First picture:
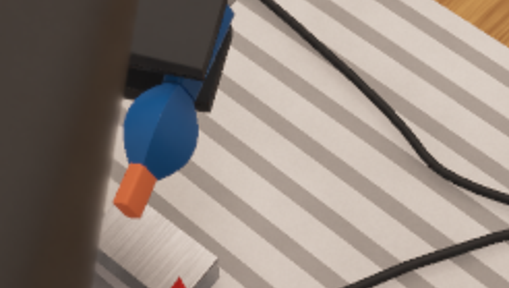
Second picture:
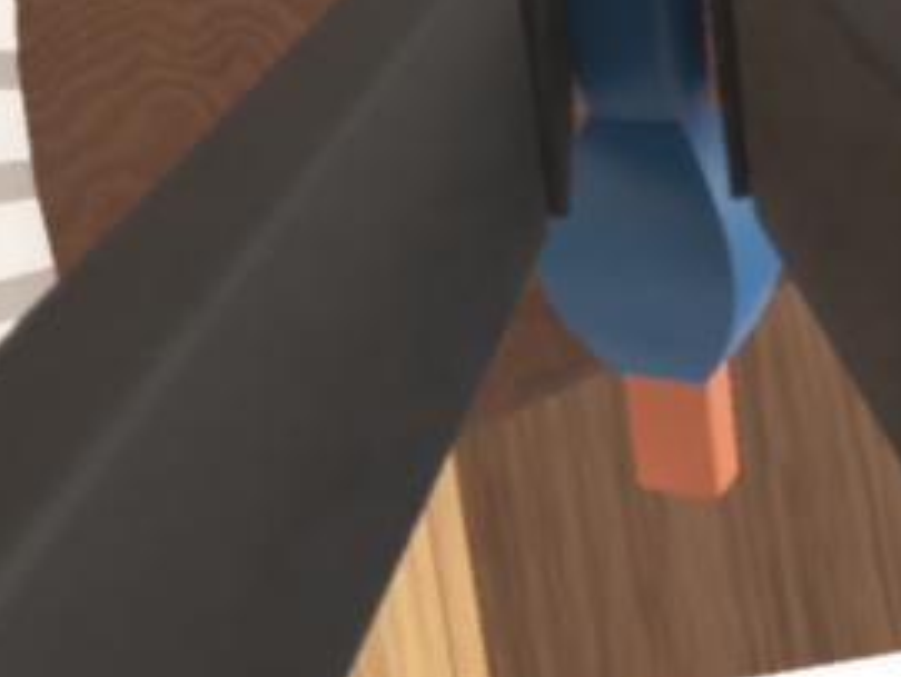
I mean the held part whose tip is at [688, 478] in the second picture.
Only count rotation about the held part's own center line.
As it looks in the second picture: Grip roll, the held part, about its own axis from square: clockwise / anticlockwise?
clockwise

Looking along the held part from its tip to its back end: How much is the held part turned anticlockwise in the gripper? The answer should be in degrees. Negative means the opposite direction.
+25.3
